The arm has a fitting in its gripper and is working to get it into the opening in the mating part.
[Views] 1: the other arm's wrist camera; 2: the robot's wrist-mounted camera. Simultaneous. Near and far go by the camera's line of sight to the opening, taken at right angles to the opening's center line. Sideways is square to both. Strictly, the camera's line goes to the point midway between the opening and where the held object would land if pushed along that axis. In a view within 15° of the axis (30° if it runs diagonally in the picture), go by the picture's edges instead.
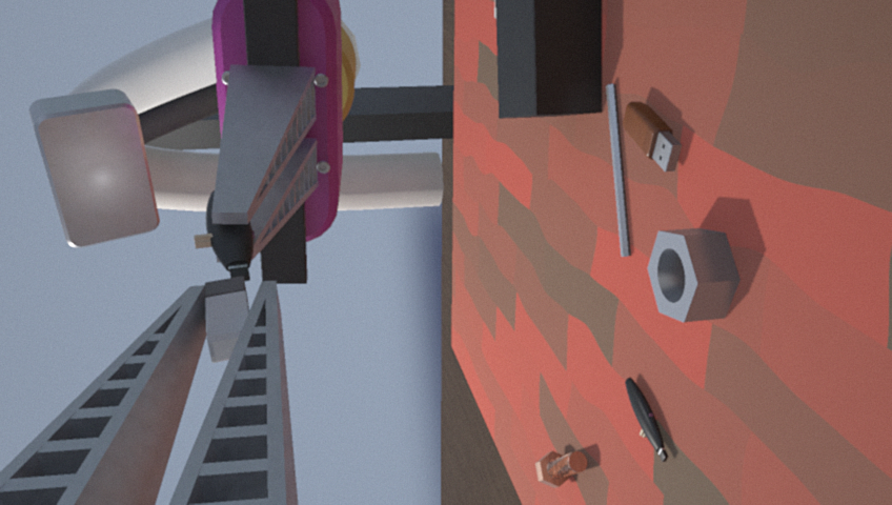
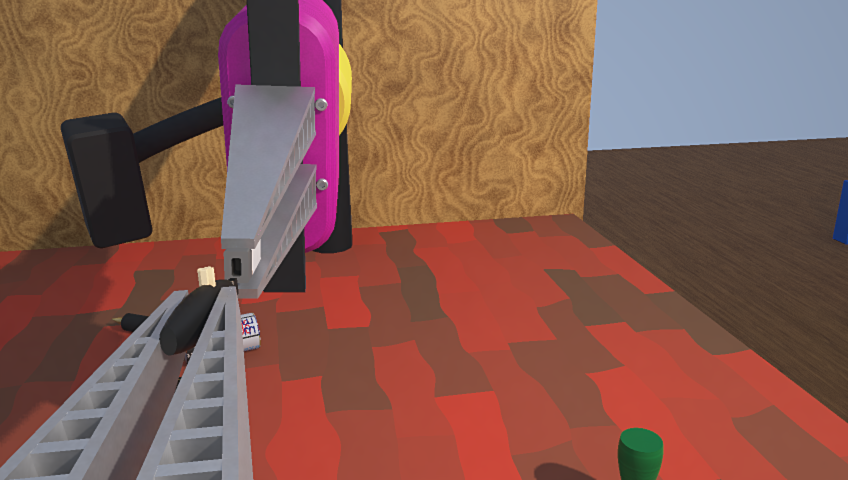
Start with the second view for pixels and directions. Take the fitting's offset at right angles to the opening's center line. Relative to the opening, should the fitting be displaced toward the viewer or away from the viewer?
Toward the viewer

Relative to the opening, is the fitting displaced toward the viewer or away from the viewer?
Away from the viewer

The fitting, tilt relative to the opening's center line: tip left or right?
right

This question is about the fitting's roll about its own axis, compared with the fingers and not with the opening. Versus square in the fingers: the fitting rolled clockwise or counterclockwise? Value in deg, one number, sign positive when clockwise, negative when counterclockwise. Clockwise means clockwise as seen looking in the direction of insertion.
0

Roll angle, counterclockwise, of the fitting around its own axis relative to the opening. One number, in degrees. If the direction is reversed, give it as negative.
5
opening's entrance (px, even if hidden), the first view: (226, 291)
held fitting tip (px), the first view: (240, 278)
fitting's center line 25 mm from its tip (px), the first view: (228, 225)
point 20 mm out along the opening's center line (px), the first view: (222, 253)
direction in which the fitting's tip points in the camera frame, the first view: [0.35, 0.53, -0.78]
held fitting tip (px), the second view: (234, 285)
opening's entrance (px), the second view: (236, 267)
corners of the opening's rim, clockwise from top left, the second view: (231, 258), (240, 258), (241, 275), (232, 275)
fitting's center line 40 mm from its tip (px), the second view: (173, 336)
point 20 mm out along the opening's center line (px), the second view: (221, 290)
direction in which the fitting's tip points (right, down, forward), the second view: [0.03, -0.19, 0.98]
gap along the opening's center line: 5.3 mm
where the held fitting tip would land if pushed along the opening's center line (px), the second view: (237, 279)
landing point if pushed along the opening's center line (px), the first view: (242, 289)

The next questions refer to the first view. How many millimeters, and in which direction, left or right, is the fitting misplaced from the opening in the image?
3.5 mm, right

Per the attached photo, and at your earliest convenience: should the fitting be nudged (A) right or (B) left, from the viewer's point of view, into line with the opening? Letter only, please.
B
